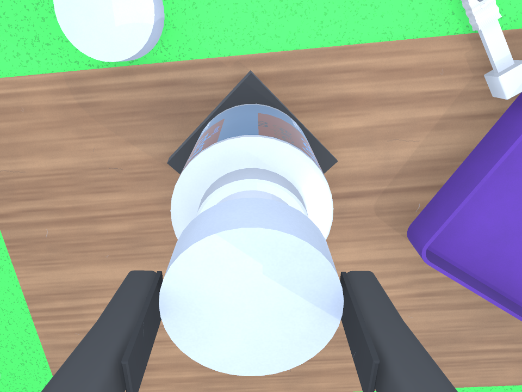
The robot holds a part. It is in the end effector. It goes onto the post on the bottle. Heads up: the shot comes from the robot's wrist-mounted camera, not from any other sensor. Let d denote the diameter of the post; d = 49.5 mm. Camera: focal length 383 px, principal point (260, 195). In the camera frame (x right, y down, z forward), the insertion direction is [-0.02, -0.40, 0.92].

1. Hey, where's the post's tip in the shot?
(252, 234)
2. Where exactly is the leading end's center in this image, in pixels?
(252, 269)
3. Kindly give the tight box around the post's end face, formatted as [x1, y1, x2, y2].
[195, 182, 308, 281]
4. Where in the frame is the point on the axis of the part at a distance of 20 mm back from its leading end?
(251, 308)
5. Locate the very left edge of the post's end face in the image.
(195, 234)
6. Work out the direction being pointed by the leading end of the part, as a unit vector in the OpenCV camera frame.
[-0.02, -0.40, 0.92]
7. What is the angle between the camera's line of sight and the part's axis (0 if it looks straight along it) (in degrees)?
34°
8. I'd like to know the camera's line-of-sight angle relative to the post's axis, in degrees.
29°
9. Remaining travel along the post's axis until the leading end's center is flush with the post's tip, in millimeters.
29.7 mm
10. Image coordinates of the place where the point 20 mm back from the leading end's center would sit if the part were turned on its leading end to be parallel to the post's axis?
(251, 308)
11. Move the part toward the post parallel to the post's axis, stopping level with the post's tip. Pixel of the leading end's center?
(252, 228)
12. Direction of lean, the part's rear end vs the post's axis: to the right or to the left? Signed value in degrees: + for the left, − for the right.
0
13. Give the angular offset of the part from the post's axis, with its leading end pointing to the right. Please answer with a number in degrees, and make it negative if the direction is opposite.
0
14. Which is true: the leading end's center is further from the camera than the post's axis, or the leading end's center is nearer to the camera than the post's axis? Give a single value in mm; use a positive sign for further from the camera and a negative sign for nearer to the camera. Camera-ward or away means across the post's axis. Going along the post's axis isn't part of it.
-2.7
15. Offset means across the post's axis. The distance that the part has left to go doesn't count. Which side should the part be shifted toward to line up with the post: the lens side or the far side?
the far side
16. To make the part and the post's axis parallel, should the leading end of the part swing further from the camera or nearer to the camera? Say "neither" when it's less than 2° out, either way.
neither
